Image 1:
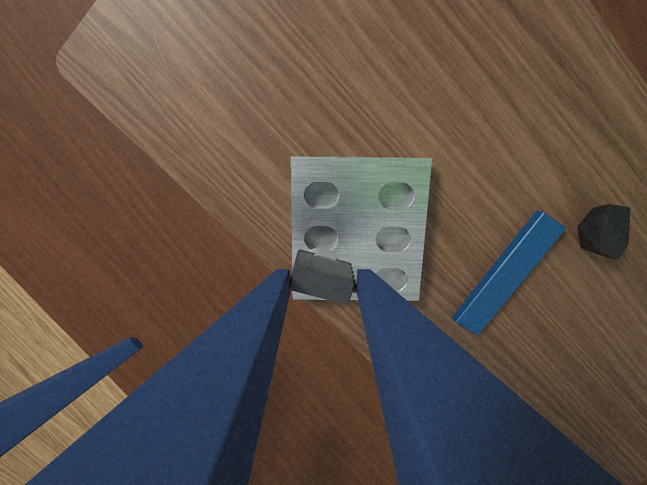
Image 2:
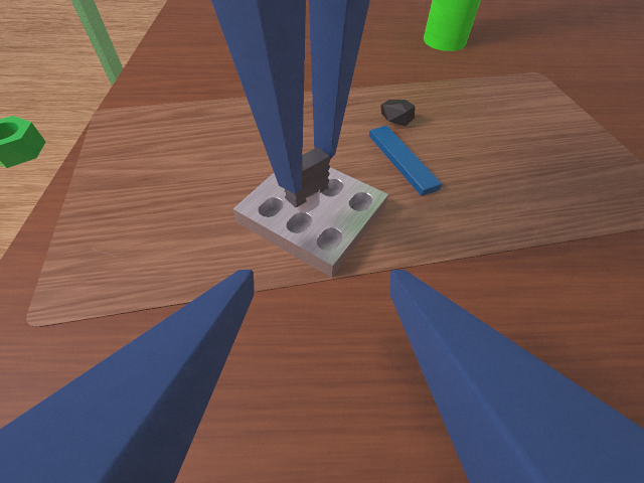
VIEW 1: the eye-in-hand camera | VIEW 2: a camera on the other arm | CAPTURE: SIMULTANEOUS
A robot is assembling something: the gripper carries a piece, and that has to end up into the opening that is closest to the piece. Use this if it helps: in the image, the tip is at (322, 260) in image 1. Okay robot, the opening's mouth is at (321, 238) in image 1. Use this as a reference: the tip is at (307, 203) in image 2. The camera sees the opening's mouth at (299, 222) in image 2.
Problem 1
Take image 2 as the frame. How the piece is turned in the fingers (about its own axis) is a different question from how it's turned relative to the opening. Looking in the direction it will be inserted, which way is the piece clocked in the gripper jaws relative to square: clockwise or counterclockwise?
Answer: Clockwise

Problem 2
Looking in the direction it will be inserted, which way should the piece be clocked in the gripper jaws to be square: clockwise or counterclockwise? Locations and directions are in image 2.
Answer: Counterclockwise

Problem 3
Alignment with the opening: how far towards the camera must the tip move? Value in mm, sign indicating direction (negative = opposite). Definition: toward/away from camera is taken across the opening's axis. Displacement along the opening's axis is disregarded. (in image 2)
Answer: -3.1

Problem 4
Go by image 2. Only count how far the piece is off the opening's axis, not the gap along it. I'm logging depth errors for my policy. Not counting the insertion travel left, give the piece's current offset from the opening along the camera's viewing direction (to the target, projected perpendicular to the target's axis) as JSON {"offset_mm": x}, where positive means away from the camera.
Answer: {"offset_mm": -3.1}

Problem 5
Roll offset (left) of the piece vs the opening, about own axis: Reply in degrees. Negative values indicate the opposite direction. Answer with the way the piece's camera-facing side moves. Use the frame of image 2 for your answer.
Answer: 15

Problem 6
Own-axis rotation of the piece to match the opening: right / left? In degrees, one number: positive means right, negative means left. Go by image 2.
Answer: 15
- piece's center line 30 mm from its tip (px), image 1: (322, 281)
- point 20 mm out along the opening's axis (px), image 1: (320, 247)
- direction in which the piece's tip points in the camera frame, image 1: [0.00, -0.25, 0.97]
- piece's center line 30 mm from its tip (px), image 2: (306, 167)
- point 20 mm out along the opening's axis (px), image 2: (298, 202)
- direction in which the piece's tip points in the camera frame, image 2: [-0.02, 0.60, 0.80]
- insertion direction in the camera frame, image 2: [-0.02, 0.60, 0.80]
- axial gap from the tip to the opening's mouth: 21.7 mm
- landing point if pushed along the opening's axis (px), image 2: (307, 225)
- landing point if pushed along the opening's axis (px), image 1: (322, 249)

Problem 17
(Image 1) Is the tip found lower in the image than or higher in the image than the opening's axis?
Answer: lower

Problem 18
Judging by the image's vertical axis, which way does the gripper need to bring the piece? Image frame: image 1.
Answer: Up
